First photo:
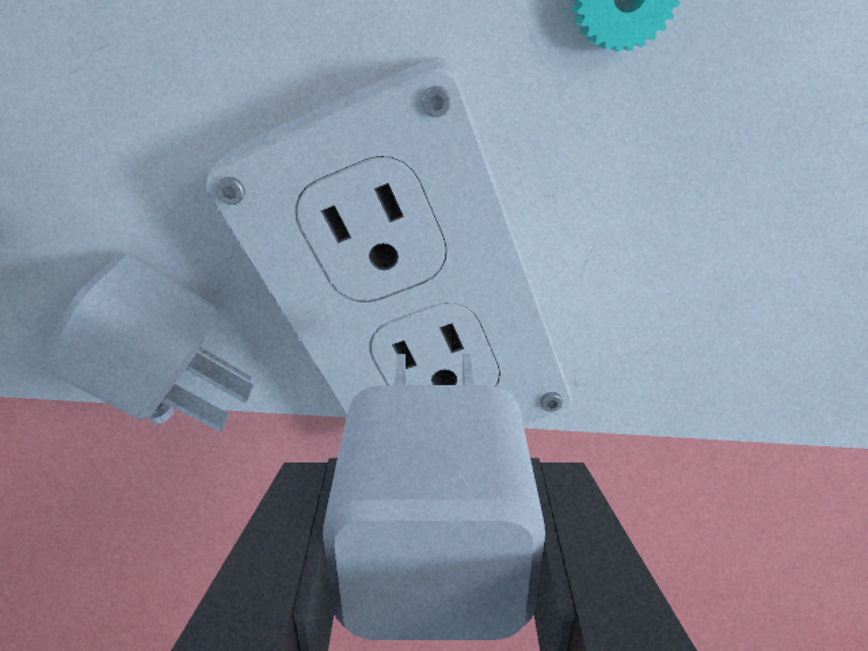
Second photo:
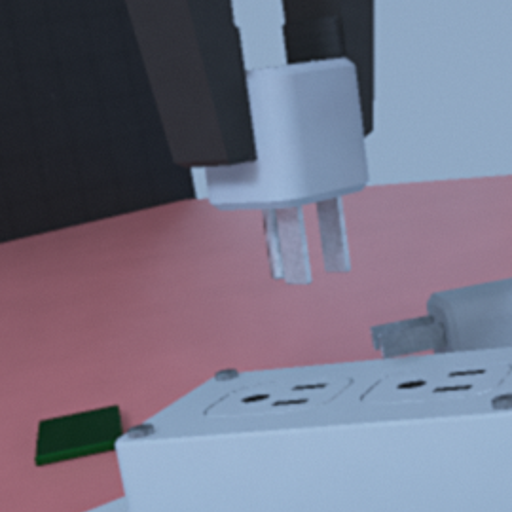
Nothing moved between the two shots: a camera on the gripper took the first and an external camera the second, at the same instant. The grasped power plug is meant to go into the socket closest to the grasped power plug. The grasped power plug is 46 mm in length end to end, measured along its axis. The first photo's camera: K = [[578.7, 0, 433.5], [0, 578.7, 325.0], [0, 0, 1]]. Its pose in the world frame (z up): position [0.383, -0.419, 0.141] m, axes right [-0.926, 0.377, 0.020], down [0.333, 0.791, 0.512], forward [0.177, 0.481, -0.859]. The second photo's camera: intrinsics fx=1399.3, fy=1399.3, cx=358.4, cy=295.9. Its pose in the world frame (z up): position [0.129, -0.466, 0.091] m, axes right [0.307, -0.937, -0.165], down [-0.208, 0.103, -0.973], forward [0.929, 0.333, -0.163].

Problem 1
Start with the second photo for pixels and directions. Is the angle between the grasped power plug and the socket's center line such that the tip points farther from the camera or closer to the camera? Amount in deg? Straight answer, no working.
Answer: farther, 1°
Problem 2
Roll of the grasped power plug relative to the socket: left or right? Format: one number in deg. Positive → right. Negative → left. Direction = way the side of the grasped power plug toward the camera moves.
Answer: -22
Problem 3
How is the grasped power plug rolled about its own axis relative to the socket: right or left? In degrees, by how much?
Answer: left, 22°
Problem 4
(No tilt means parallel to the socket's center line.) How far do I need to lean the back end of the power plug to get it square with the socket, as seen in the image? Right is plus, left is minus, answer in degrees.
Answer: -2°
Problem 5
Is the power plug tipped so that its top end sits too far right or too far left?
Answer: right
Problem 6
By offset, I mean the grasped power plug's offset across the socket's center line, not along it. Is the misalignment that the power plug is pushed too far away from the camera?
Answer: No
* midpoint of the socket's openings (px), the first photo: [435, 362]
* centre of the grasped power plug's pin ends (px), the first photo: [433, 387]
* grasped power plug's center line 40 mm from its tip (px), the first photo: [433, 550]
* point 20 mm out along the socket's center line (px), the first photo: [437, 413]
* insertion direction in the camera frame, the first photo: [-0.02, -0.51, 0.86]
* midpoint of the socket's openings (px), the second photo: [279, 396]
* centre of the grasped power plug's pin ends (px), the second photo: [301, 277]
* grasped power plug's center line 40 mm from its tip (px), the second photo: [276, 93]
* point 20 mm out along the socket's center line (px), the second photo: [263, 310]
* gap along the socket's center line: 26.8 mm
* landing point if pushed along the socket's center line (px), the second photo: [322, 396]
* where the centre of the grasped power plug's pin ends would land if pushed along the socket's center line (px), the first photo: [431, 320]
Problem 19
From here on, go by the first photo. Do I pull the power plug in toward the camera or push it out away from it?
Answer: Push it out away from the camera, 12.3 mm.
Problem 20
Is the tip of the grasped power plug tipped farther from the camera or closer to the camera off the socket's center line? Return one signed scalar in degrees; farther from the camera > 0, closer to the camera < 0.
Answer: 2
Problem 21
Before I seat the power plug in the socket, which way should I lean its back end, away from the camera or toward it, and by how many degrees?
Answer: Away from the camera, by 2 degrees.
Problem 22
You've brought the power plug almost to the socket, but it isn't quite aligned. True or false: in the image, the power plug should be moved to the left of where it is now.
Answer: False
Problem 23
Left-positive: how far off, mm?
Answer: 0.6 mm
